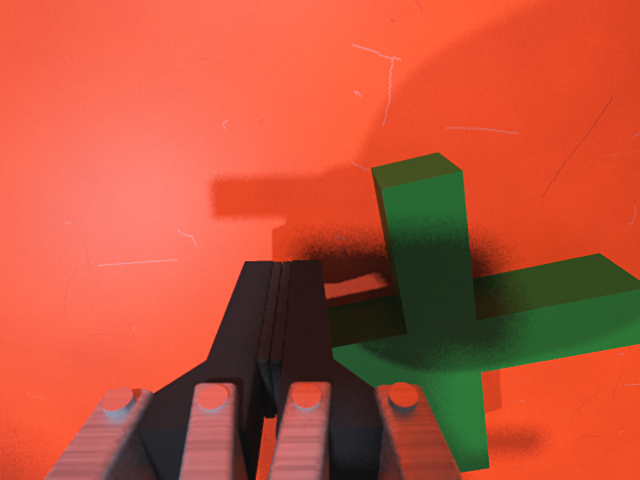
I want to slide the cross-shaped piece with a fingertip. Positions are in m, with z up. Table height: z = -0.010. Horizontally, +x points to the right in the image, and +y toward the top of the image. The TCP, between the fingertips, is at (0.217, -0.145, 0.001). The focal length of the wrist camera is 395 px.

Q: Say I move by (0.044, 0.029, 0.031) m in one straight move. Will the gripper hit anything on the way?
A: No.
